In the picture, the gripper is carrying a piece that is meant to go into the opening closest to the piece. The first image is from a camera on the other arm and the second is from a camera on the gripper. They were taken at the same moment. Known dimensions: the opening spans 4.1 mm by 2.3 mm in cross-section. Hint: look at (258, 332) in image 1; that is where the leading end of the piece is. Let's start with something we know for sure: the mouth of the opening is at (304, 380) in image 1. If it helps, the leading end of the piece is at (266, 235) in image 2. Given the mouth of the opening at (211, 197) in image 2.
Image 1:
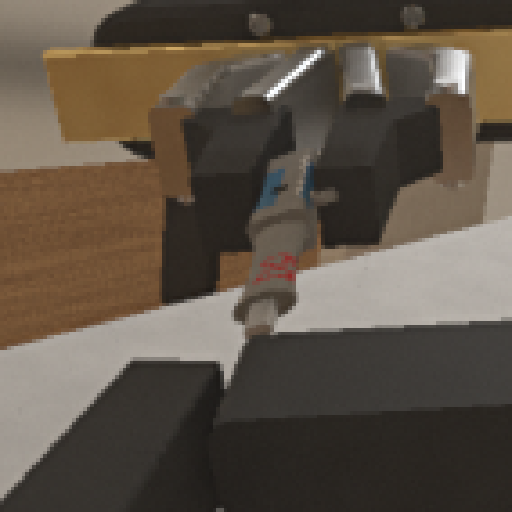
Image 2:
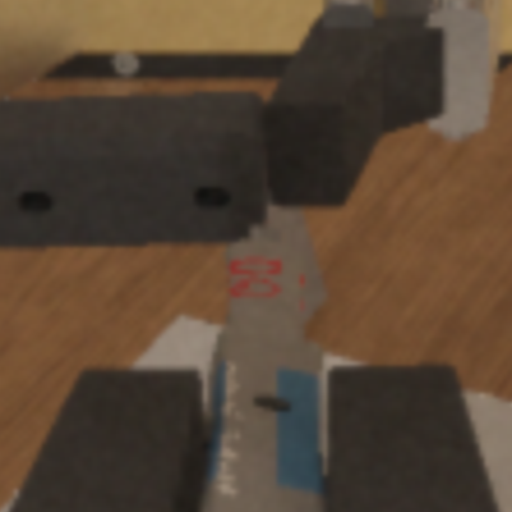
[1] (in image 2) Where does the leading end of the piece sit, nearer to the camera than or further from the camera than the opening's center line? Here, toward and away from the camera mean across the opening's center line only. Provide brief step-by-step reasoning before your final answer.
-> Image 2: tip at (266, 235), opening at (211, 197)
Image 1: tip at (258, 332), opening at (304, 380)
Let g be the gap along the axis, d the offset away from image 2's camera, and s the offset to the right in image 2
s ≈ 6.4 mm
In image 2 it looks 2.2 mm out along the axis: 0.41 g + 0.91 d - 0.06 s = 2.2
In image 1 it looks 4.2 mm out along the axis: 0.57 g - 0.69 d - 0.45 s = 4.2
Solving: g = 10.3 mm, d = -1.8 mm
Answer: nearer
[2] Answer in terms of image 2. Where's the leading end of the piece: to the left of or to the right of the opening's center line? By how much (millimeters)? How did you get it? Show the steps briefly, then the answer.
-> Tip at (266, 235), opening at (211, 197)
Gap along the axis ≈ 10.2 mm
Pushed straight in, it lands at (272, 195)
Its miss has a component of 59.2 px to the right
Scale that way ≈ 9.26 px/mm
Offset = 59.2 / 9.26 = 6.4 mm
Answer: right, 6.4 mm
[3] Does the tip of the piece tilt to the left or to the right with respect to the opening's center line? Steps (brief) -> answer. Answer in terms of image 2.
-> Tip at (266, 235)
30 mm back along its center line: (263, 397)
If it were straight, that would be at (242, 399)
The difference has a component of 20.0 px to the right
At about 13.03 px/mm, that's 20.0 / 13.03 = 1.5 mm
Its back end leans asin(1.5 / 30) = 3° that way, so its tip points to the left
Answer: left
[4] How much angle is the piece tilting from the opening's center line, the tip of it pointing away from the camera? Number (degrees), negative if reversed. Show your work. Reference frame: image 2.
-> Tip at (266, 235)
30 mm back along its center line: (263, 397)
If it were straight, that would be at (242, 399)
The difference has a component of 5.6 px nearer to the camera
At about 10.92 px/mm, that's 5.6 / 10.92 = 0.5 mm
Its back end leans asin(0.5 / 30) = 1° that way, so its tip points further from the camera
Answer: +1
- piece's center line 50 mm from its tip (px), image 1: (297, 173)
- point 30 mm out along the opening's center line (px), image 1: (335, 253)
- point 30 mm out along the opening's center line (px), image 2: (175, 335)
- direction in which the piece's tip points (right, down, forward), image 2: [0.03, -0.42, 0.91]
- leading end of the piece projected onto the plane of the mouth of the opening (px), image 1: (240, 382)
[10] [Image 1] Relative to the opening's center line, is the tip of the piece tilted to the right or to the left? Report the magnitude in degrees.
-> right, 3°
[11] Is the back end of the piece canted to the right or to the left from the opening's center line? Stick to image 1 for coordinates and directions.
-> left
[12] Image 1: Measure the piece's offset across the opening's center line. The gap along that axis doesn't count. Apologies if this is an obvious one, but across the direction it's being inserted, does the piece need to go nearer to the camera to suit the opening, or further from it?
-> nearer
